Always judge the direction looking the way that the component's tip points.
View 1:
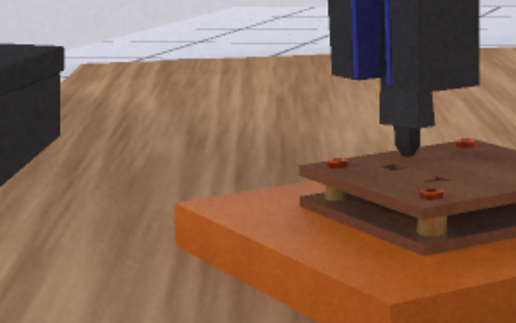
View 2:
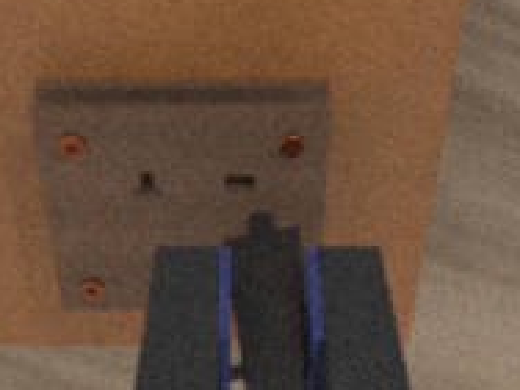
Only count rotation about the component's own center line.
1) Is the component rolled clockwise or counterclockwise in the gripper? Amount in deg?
counterclockwise, 11.1 degrees
